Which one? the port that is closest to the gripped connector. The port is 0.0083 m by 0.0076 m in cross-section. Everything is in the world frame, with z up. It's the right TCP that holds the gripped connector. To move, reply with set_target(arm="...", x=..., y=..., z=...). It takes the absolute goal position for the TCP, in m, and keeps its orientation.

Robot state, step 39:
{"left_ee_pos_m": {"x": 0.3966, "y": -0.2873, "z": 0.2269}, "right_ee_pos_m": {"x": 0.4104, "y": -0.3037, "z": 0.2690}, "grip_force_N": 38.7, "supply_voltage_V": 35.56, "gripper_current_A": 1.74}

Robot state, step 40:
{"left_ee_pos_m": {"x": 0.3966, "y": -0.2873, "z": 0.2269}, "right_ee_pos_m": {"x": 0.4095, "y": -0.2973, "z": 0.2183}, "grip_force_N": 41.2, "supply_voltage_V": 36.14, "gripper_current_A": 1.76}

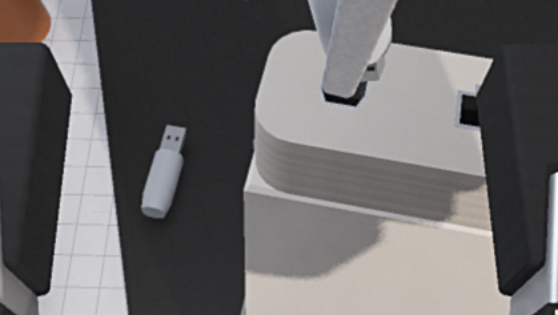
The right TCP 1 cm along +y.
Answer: set_target(arm="right", x=0.4095, y=-0.2873, z=0.2183)
